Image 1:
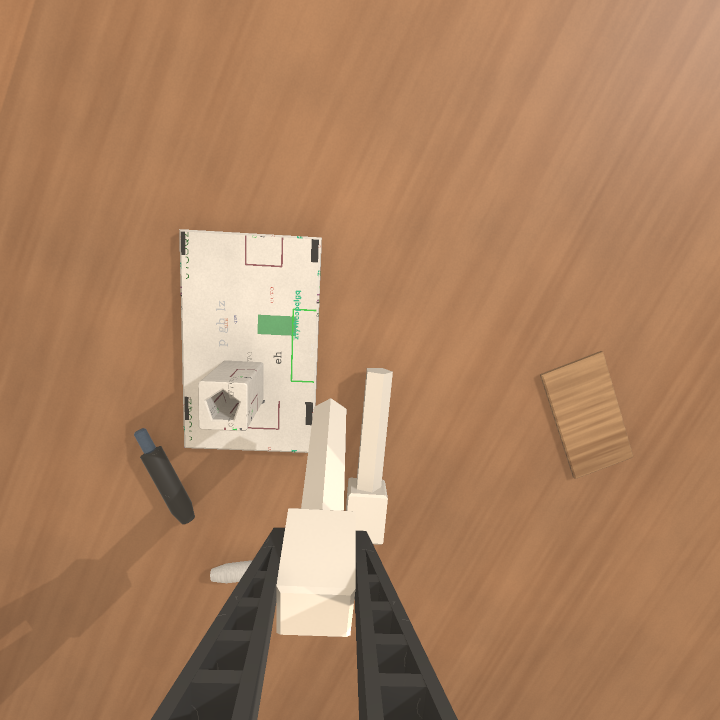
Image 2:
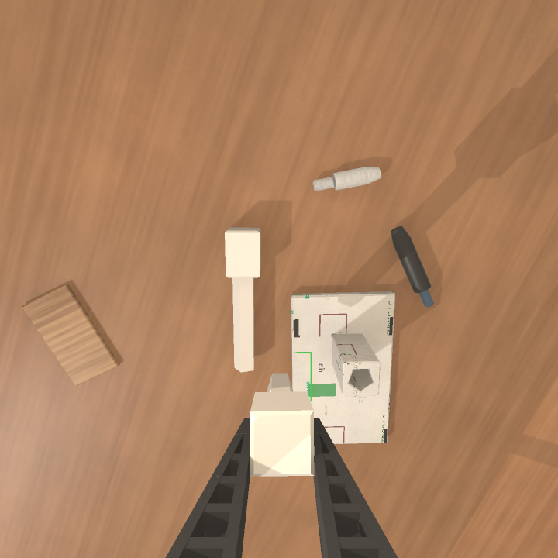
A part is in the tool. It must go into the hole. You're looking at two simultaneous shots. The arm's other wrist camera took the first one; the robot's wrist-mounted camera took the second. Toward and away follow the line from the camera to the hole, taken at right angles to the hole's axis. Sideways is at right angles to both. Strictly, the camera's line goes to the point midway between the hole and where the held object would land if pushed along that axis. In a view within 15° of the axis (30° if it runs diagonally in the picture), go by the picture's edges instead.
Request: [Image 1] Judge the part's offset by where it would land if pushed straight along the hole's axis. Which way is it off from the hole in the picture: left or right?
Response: Right

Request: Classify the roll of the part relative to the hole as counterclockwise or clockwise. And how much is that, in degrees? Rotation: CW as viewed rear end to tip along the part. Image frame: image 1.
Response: 1° clockwise

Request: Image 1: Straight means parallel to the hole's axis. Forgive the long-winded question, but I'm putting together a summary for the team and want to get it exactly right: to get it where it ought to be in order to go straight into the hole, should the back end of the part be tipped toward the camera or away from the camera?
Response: Toward

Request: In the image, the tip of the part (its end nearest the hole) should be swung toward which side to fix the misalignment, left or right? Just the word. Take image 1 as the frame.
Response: right
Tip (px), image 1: (329, 412)
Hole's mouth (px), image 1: (222, 406)
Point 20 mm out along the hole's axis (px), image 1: (207, 425)
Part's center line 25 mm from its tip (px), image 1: (326, 458)
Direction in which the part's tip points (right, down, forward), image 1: [-0.02, -0.49, 0.87]
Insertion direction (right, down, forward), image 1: [-0.03, -0.21, 0.98]
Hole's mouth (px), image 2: (361, 379)
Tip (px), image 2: (280, 383)
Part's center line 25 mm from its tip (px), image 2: (280, 396)
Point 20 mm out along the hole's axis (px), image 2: (371, 402)
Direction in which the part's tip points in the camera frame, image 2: [-0.01, 0.07, 1.00]
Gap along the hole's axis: 2 mm
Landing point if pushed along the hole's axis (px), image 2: (280, 382)
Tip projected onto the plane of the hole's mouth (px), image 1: (330, 410)
